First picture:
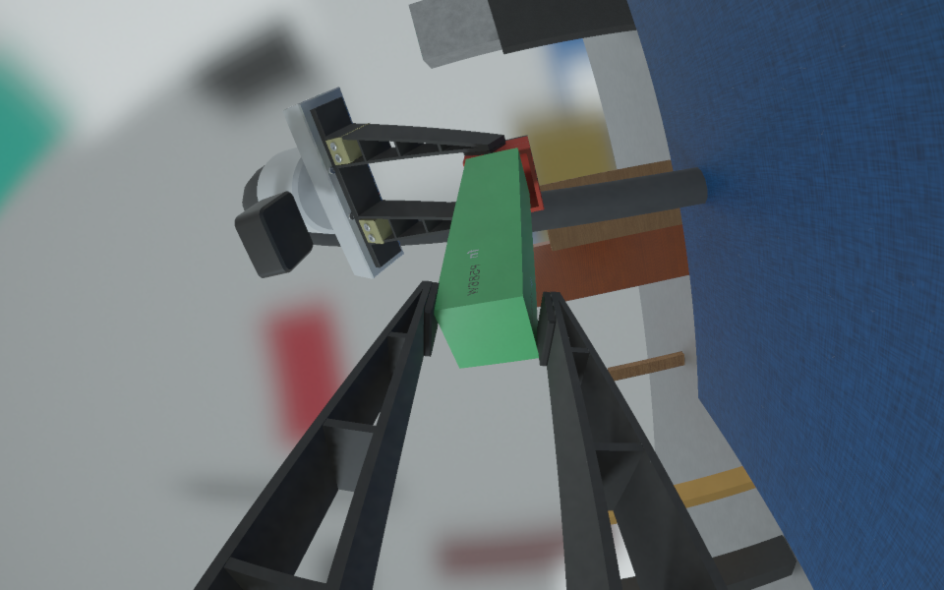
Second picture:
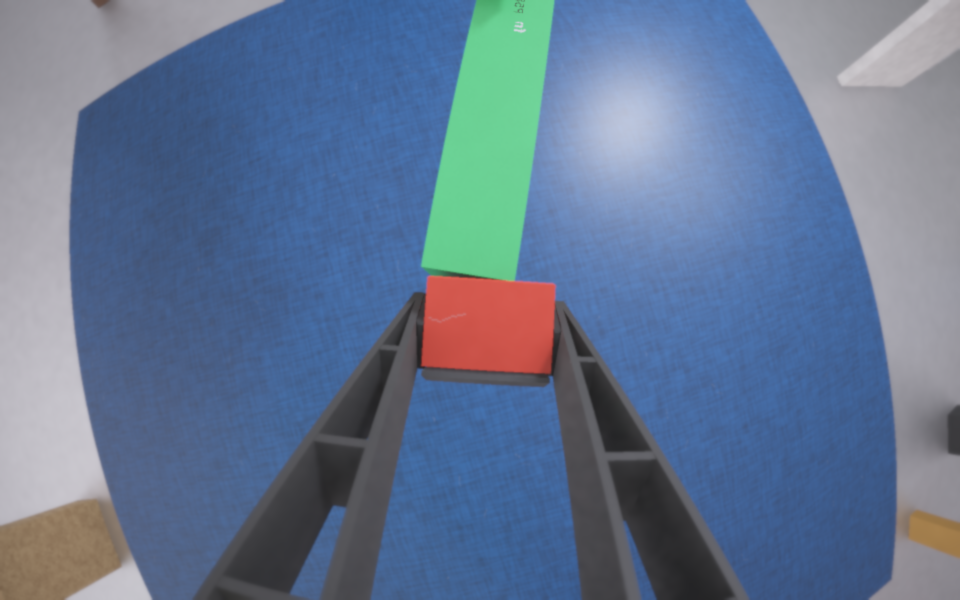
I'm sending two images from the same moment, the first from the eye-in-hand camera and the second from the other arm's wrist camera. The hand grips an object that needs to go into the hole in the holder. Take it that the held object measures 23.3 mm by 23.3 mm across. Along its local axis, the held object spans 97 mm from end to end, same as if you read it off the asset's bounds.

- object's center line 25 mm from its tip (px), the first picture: (496, 203)
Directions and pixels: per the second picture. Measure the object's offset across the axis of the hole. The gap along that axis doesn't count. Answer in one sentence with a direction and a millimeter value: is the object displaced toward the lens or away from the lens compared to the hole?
It is displaced 1 mm toward the lens.
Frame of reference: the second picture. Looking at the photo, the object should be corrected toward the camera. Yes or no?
No
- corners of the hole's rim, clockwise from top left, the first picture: (468, 166), (526, 153), (539, 206), (483, 218)
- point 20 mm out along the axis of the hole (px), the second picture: (494, 216)
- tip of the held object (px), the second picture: (468, 278)
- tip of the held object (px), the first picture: (498, 176)
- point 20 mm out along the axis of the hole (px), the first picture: (504, 203)
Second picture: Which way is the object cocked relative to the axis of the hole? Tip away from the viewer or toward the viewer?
away
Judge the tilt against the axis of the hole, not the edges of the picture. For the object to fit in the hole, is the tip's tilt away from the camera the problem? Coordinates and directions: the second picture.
Yes
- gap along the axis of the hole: 2 mm
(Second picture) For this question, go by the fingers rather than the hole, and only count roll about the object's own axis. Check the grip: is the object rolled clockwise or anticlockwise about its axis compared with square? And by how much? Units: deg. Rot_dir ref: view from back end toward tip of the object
19° anticlockwise
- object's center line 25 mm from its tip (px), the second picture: (483, 191)
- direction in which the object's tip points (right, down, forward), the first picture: [0.08, -0.65, 0.75]
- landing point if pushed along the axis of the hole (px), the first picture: (498, 175)
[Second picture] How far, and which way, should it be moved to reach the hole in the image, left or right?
6 mm right
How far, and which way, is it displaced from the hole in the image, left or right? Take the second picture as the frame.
6 mm left
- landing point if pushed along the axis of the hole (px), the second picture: (468, 284)
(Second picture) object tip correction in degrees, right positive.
6
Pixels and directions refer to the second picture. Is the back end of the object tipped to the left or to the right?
right
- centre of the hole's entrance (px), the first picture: (504, 186)
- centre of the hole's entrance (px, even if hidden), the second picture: (489, 286)
